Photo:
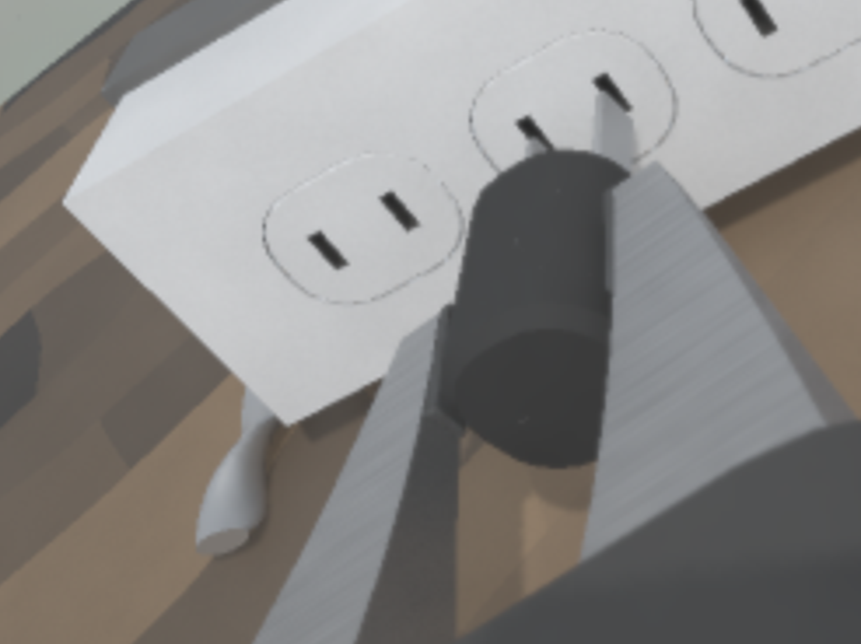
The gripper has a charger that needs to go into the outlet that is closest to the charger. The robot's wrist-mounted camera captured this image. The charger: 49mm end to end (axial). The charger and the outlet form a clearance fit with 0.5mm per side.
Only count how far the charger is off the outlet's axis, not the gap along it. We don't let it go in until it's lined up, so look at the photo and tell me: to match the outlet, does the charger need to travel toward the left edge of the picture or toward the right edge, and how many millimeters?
Toward the left edge, 0.8 mm
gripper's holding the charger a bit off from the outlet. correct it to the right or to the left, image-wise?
to the left
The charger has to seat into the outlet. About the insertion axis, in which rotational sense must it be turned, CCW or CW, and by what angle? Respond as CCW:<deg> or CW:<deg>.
CW:8
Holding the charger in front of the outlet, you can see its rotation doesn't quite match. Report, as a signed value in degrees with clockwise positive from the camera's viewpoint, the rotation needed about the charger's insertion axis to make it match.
+8 degrees
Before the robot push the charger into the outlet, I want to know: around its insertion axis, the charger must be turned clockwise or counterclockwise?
Clockwise
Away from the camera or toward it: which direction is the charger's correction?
Toward the camera.
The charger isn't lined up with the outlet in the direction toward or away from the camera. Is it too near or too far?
Too far
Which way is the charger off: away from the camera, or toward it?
away
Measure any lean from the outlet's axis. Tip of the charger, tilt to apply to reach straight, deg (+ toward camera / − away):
-4°
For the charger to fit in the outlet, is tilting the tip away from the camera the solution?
Yes
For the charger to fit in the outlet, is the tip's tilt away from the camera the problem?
No
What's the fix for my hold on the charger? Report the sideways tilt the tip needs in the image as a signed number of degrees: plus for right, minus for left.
-4°
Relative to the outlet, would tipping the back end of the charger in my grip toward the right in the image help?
Yes
